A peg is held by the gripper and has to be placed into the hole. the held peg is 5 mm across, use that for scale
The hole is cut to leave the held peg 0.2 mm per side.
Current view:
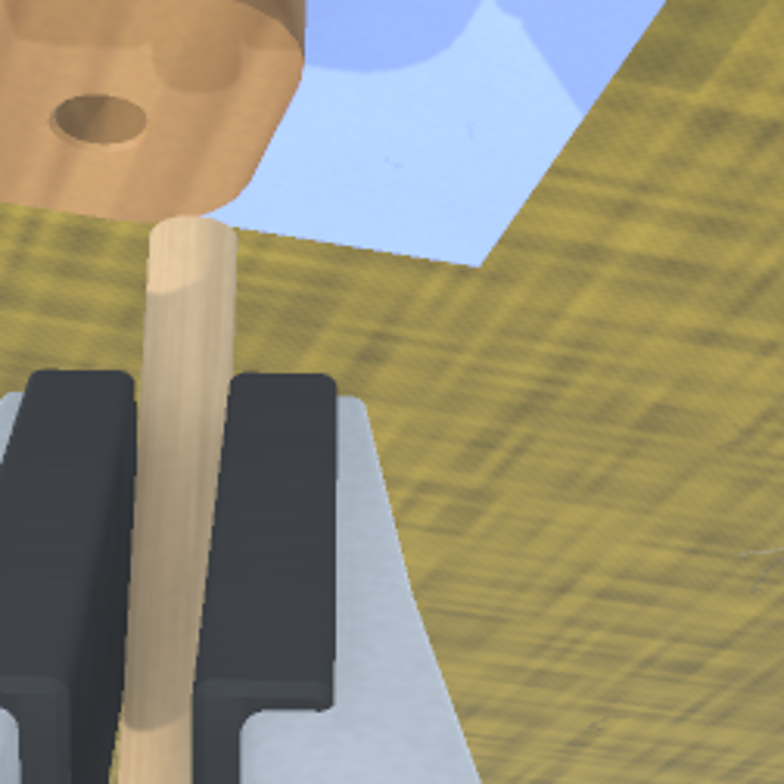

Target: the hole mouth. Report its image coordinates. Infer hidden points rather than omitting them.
(100, 124)

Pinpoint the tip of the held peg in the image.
(193, 238)

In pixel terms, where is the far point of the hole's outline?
(100, 148)

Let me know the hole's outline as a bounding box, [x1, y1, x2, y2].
[54, 98, 146, 148]

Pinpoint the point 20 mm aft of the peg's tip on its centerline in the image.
(178, 561)

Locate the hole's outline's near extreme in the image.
(101, 98)

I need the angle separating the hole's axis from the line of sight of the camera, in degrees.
56.9

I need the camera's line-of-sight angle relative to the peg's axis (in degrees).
59.4

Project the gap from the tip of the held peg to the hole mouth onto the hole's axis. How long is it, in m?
0.009 m

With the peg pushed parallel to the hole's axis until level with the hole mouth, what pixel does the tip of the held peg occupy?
(200, 107)

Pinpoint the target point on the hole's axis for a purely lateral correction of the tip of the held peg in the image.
(91, 253)

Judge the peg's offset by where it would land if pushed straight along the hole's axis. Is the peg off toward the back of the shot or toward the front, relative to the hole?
Toward the front
